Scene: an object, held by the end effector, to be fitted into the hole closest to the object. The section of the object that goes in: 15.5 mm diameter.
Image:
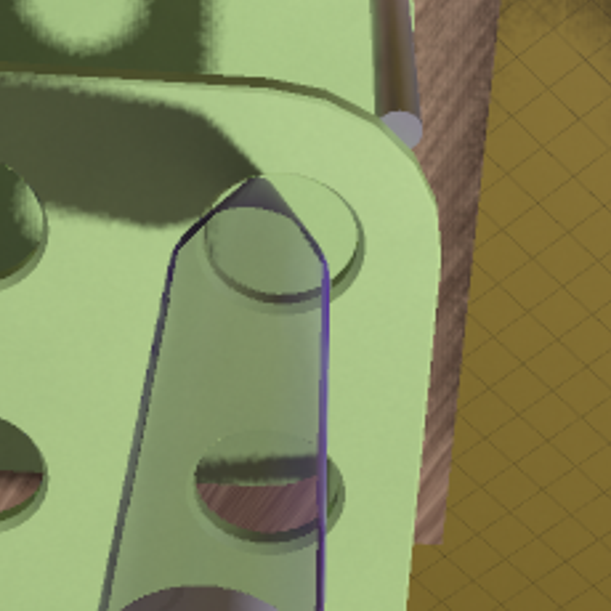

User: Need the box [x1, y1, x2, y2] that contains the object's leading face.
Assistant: [239, 177, 276, 210]

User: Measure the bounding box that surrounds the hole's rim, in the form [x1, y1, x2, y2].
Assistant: [202, 178, 357, 309]

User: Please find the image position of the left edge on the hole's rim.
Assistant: (202, 239)

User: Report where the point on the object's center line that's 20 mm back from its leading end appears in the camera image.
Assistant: (243, 326)

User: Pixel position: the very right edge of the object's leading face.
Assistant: (276, 195)

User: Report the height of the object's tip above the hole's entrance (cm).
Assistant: 0.16

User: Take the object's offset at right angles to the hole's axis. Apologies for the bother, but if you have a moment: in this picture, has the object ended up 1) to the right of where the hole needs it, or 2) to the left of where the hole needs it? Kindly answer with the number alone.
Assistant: 2

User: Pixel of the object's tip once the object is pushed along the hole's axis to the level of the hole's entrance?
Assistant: (258, 183)

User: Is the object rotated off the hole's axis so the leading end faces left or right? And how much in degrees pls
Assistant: 1° right

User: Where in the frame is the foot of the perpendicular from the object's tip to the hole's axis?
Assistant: (279, 255)

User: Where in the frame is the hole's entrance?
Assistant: (280, 245)

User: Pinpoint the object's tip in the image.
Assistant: (257, 193)

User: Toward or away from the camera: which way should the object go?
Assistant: Away from the camera

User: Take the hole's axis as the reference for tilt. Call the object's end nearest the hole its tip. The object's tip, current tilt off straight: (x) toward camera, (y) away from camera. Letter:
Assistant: y

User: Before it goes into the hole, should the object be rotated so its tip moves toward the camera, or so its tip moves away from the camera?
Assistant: It should be rotated so its tip moves toward the camera.
